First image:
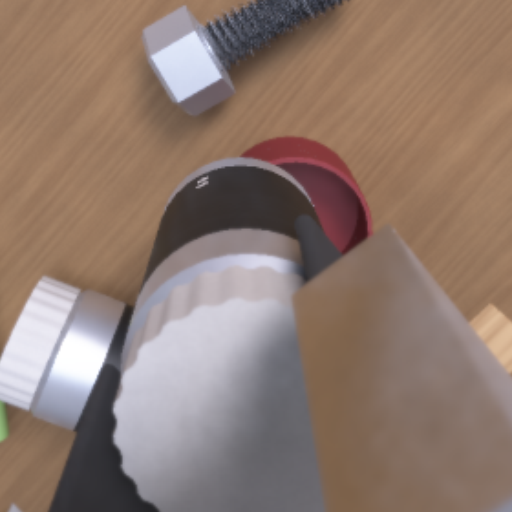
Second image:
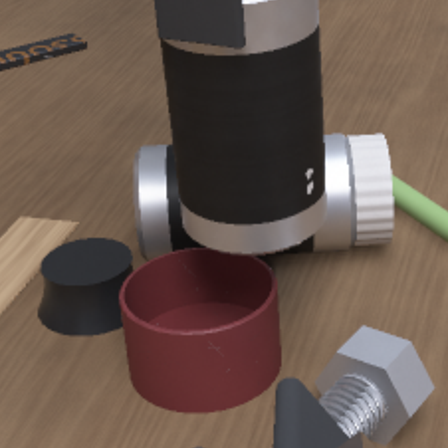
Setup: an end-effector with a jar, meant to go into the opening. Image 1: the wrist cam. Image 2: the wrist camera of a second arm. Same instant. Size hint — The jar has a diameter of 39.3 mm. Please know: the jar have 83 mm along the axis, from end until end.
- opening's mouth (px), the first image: [294, 233]
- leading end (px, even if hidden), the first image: [239, 232]
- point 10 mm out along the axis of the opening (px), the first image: [296, 246]
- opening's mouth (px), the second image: [198, 287]
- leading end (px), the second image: [255, 219]
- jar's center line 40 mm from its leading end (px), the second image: [244, 85]
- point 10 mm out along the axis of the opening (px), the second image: [195, 256]
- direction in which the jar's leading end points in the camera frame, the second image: [0.04, 0.87, 0.50]
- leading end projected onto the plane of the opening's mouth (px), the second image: [259, 285]
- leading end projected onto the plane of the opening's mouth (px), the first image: [240, 205]
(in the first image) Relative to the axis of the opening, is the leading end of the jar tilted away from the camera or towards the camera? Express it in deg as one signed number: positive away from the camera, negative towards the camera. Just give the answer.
1
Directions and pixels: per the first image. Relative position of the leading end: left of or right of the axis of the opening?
left
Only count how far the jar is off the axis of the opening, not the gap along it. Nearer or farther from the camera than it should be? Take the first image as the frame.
nearer
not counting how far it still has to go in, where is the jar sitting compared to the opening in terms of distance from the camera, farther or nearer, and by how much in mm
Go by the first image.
nearer, 9.5 mm
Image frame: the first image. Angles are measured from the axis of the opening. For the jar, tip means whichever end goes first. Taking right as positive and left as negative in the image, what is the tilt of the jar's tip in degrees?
-2°
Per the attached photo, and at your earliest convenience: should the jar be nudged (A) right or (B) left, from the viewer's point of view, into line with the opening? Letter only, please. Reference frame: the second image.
B
